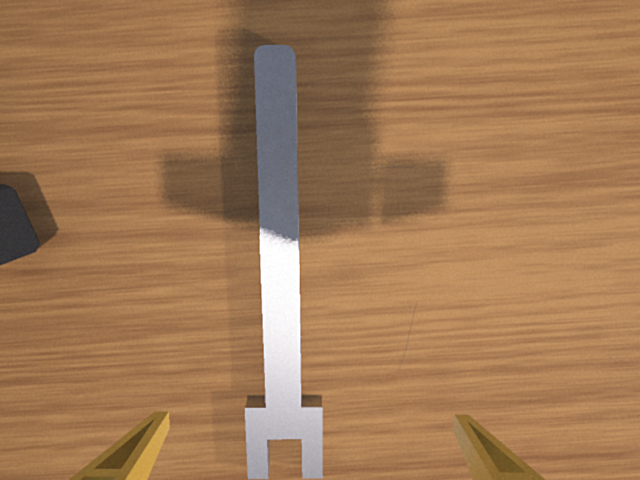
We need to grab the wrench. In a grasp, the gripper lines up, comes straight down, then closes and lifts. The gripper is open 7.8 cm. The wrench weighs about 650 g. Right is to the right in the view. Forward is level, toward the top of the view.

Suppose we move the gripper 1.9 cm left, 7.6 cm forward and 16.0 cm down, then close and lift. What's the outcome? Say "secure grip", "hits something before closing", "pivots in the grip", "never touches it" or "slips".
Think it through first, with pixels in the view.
Open fingertips: [210, 135] and [349, 137]
Their height above the table: 0.6 cm
Way in: clear.
The fingers overlap it by 0.7 cm from their tips.
Width at the pads: 2.1 cm
Once gripped, the pads press on it head-on.
Weight: about 650 g
Center of mass: [281, 299], 9.6 cm horizontally from the middle of where it's gripped
That's more twist than the pads can resist.
Answer: pivots in the grip
